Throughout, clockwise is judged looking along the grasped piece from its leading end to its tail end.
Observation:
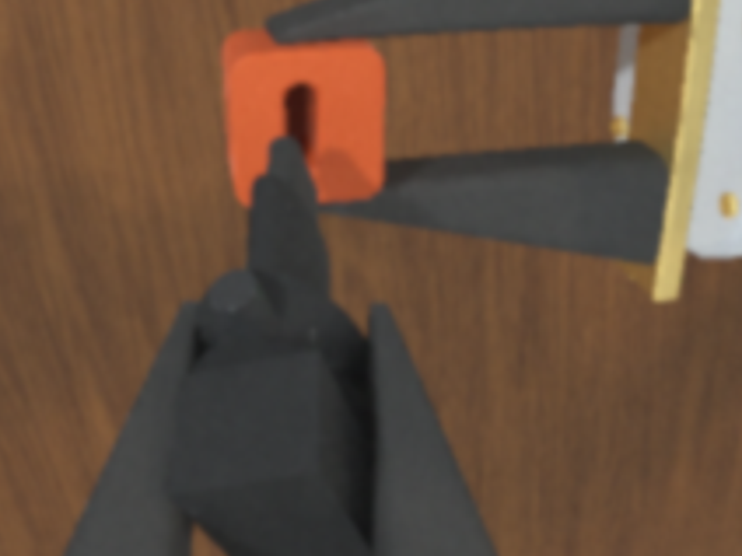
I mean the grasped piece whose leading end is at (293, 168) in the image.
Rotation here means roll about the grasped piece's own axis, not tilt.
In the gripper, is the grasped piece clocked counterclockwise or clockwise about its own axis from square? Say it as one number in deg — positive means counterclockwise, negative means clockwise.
-18
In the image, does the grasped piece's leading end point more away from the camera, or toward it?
Away
